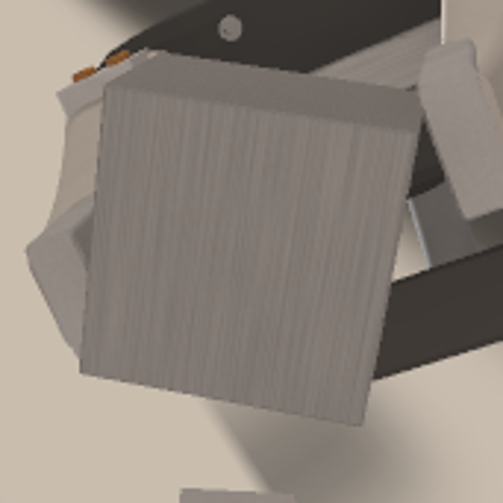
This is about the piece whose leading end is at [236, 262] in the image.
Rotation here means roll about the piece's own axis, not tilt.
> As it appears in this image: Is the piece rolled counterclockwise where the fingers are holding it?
no
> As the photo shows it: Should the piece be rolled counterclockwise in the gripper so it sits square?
yes
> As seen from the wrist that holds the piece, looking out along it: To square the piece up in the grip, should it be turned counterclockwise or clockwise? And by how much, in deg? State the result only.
clockwise, 31°
